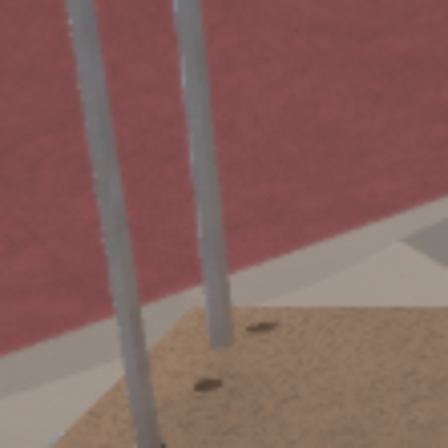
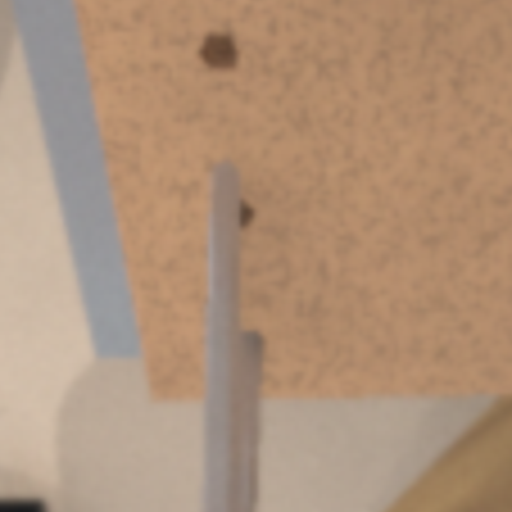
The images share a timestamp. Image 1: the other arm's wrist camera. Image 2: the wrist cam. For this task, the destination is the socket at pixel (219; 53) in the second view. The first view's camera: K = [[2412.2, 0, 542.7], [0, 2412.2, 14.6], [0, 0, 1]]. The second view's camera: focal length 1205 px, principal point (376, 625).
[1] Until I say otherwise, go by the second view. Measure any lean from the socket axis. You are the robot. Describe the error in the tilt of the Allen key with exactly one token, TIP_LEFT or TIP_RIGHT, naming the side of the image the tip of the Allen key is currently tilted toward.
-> TIP_LEFT
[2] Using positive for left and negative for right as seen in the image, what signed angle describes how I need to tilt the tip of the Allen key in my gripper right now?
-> -2°
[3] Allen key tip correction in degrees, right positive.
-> 2
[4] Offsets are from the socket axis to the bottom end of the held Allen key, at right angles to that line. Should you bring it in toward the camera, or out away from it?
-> In toward the camera
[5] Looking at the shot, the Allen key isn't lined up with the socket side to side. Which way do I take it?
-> Left
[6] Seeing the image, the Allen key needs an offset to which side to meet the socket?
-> The left
